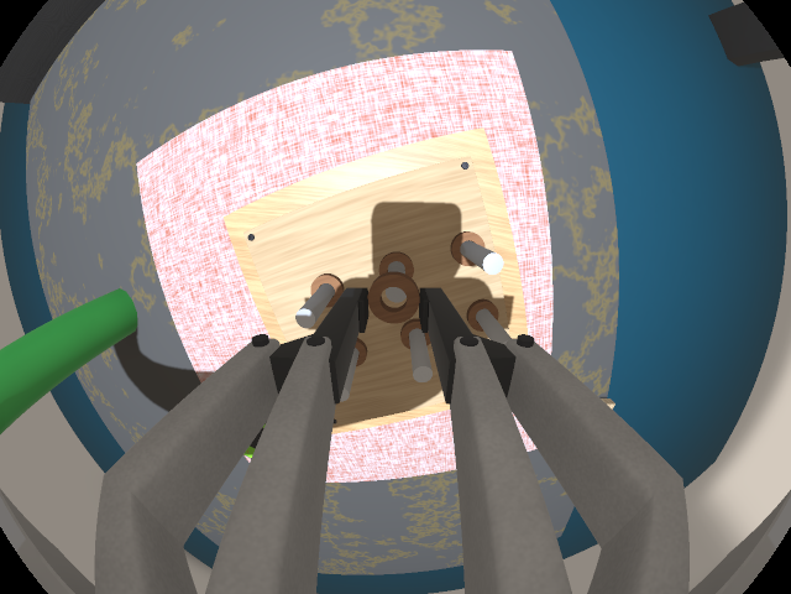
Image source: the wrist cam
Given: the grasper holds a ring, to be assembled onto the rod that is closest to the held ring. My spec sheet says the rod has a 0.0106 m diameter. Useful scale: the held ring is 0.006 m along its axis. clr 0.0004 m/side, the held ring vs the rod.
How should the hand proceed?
Swing the ring's back end 4 deg right, pivoting on its leading end. Move the ring 1.1 mm right and 0.7 mm away from the camera. Then slide it straight on.

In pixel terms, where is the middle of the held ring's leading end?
(394, 295)

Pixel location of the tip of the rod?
(396, 291)

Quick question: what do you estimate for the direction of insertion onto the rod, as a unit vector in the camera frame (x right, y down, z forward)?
[0.00, -0.30, 0.95]

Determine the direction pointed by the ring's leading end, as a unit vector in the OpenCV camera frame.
[0.07, -0.33, 0.94]

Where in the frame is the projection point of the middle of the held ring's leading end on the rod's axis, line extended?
(396, 297)

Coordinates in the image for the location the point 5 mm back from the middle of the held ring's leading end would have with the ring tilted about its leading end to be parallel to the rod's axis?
(394, 299)

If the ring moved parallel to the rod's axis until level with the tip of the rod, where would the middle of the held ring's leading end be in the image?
(394, 290)

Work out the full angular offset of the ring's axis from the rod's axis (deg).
4 deg
